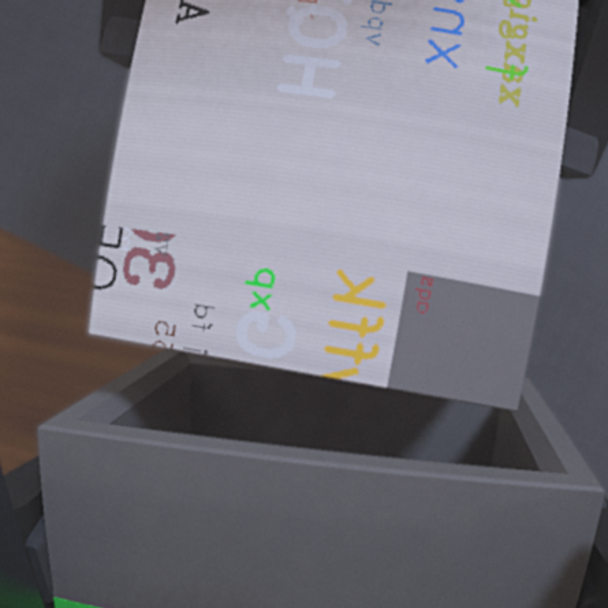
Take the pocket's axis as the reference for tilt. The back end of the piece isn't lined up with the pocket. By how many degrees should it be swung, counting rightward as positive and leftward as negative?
-5.4°
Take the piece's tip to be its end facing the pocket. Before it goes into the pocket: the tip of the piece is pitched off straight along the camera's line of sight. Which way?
Toward the lens
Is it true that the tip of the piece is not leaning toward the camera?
No
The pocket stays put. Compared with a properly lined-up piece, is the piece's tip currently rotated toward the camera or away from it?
The tip is rotated 5.4° toward the camera.
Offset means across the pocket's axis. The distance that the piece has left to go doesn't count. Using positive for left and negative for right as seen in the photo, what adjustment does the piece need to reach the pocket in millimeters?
-3.4 mm
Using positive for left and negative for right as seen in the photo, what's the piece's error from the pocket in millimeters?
+3.4 mm
